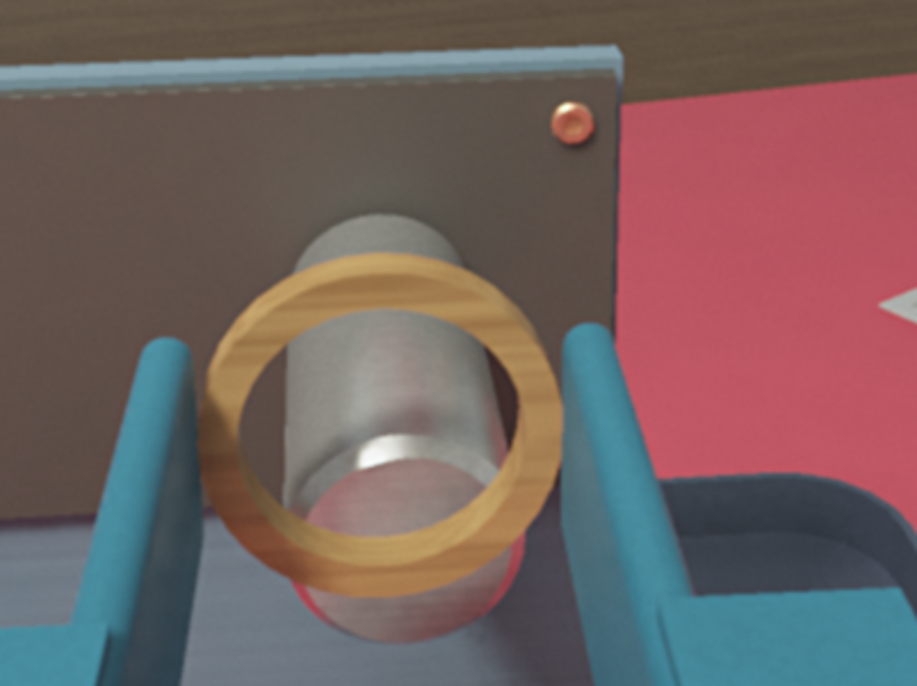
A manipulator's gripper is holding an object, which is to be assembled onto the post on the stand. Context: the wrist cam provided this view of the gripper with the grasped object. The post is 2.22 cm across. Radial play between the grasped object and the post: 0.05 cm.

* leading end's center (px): [380, 414]
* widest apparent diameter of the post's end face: 213 px
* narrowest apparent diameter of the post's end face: 182 px
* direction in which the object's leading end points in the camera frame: [-0.10, -0.28, 0.95]

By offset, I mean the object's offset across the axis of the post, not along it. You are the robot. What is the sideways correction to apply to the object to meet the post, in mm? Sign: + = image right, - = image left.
+1.1 mm
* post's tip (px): [405, 551]

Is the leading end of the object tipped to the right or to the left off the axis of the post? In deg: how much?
0 degrees

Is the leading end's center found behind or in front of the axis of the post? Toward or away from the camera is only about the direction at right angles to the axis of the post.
in front
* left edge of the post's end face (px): [299, 564]
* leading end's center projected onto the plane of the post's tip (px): [375, 364]
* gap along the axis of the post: 8.6 mm
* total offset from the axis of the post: 19.2 mm
